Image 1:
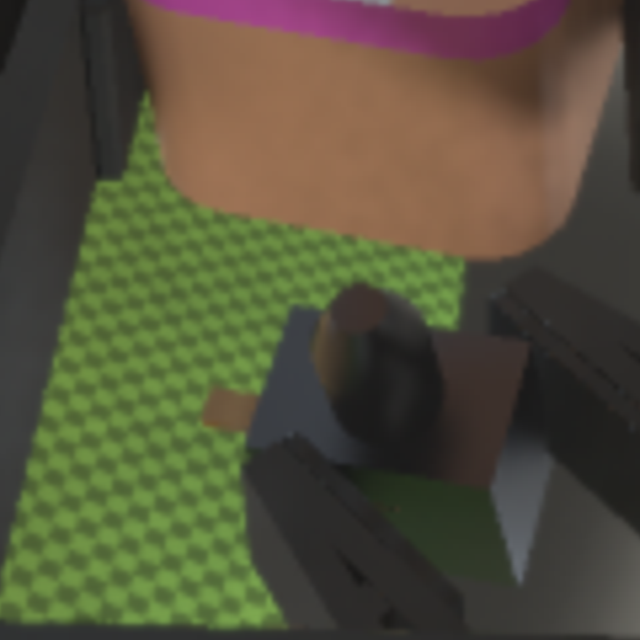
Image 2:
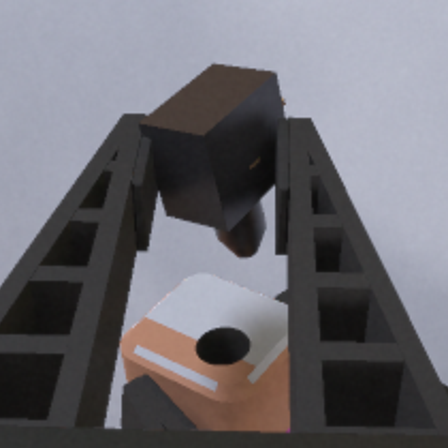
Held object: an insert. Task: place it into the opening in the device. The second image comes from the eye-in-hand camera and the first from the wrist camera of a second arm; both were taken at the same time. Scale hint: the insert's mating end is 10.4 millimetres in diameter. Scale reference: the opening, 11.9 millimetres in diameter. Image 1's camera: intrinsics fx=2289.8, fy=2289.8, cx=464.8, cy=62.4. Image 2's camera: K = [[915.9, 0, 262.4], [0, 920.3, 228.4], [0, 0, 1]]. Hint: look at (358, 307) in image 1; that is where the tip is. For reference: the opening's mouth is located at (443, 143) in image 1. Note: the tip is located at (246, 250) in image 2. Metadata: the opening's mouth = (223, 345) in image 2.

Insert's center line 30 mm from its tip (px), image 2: (215, 123)
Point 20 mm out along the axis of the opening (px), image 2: (215, 272)
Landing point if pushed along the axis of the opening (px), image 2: (252, 327)
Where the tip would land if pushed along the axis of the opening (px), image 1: (336, 147)
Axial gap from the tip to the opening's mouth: 21.0 mm
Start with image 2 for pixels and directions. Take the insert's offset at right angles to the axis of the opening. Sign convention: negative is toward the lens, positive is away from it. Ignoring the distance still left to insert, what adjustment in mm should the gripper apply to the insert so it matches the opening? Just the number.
-4.9
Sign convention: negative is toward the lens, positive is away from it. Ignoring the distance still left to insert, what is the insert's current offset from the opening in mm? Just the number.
4.9
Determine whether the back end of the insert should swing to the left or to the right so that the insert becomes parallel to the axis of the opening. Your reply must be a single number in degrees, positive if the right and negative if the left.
7
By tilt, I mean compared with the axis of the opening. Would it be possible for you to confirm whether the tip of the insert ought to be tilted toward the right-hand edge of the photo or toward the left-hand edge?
It ought to be tilted toward the left-hand edge.
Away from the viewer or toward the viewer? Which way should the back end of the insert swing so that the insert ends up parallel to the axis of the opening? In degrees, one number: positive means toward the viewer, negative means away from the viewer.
1
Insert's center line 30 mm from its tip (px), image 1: (414, 469)
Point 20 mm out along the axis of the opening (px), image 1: (456, 297)
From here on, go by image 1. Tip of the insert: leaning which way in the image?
Left
